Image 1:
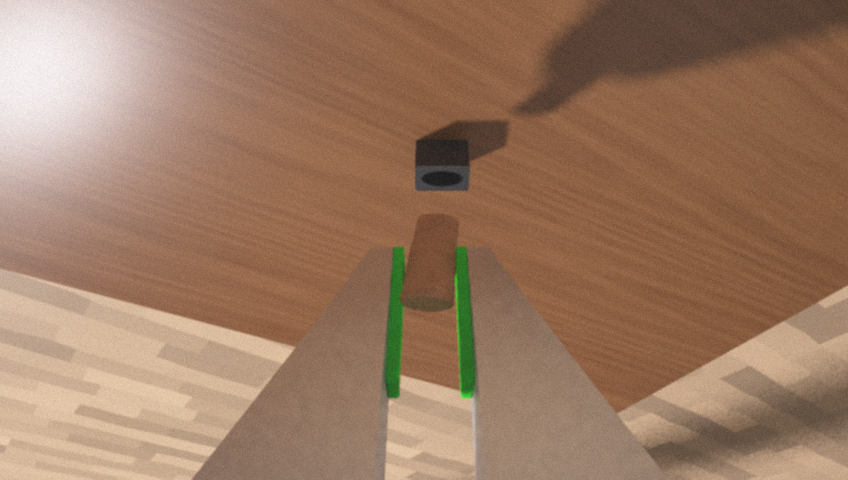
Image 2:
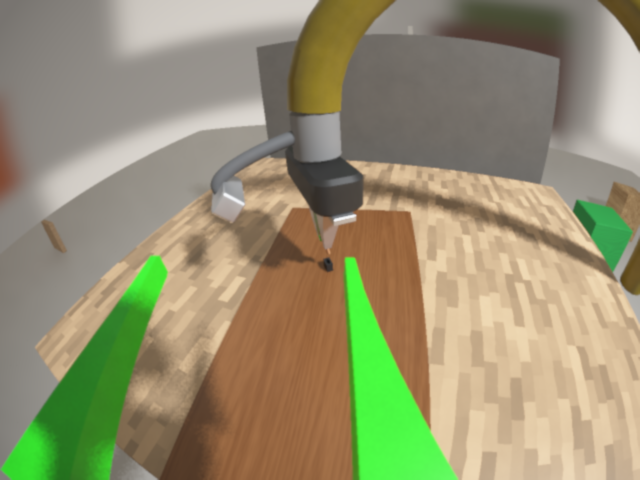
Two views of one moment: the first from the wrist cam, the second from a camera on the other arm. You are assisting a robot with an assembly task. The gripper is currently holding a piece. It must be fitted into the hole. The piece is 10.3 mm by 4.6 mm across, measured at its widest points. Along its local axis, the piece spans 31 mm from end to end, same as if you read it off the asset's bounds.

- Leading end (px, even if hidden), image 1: (437, 220)
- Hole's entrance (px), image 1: (442, 178)
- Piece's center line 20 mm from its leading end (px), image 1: (430, 270)
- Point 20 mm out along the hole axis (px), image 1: (443, 234)
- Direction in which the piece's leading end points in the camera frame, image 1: [0.08, -0.55, 0.83]
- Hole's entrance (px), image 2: (327, 261)
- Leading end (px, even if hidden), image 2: (328, 251)
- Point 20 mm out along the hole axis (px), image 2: (326, 248)
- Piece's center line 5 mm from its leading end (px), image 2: (327, 249)
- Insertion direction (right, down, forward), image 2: [0.07, 0.82, 0.57]
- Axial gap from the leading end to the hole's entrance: 15 mm
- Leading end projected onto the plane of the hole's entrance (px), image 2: (328, 261)
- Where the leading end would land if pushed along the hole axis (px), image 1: (436, 180)

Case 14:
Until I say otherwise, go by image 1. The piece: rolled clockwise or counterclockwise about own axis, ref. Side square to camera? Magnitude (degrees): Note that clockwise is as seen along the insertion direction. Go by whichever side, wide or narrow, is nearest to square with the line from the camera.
6° counterclockwise

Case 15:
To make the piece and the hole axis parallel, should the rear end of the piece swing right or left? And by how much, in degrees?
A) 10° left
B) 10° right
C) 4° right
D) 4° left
C

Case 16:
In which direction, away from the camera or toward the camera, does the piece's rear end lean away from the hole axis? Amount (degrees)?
13° toward

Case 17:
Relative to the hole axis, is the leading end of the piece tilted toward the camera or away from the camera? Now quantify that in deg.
13° away

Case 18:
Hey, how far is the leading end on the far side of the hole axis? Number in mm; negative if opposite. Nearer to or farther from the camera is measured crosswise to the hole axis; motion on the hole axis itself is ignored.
+1

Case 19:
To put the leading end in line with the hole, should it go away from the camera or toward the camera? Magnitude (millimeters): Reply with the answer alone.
1 mm toward

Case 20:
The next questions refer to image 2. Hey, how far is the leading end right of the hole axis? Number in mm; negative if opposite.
+1

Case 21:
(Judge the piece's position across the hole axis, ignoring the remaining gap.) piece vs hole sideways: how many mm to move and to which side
1 mm, left
